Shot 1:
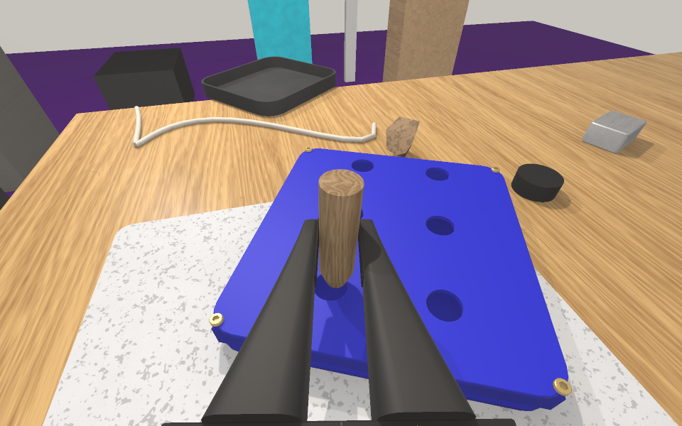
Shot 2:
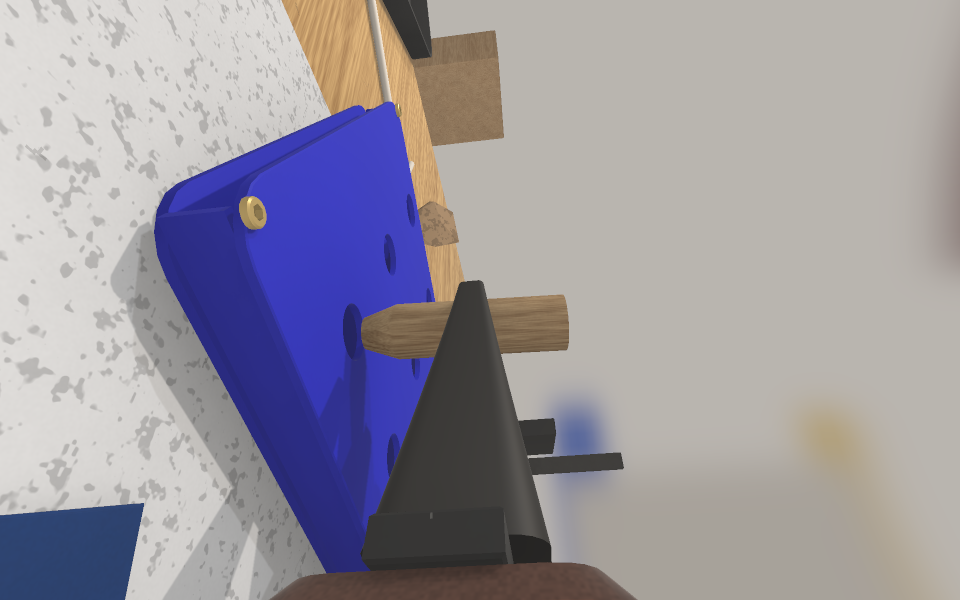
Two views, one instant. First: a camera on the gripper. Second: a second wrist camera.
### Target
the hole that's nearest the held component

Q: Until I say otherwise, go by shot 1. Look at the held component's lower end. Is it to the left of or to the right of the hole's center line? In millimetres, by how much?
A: Right, 3.1 mm

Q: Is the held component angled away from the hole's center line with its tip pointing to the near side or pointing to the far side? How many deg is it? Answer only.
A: 0°

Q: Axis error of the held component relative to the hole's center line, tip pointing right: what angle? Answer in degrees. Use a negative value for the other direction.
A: -2

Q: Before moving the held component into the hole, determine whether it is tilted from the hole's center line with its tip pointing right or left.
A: Left

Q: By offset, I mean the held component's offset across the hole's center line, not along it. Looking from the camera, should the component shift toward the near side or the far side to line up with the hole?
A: Near side
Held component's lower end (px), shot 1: (336, 279)
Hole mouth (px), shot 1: (330, 285)
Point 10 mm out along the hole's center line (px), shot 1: (330, 274)
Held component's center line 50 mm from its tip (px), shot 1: (339, 211)
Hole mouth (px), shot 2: (354, 331)
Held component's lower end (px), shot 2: (366, 333)
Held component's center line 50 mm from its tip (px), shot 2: (516, 325)
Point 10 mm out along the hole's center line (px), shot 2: (384, 329)
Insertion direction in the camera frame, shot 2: [-0.99, 0.09, 0.07]
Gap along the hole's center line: 2.7 mm
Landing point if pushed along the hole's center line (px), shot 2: (358, 334)
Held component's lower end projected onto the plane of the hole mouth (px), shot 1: (336, 282)

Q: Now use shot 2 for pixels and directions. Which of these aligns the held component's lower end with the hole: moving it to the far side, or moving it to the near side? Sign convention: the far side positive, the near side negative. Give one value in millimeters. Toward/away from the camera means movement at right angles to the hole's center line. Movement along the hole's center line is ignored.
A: -3.5

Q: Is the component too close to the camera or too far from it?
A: Too far
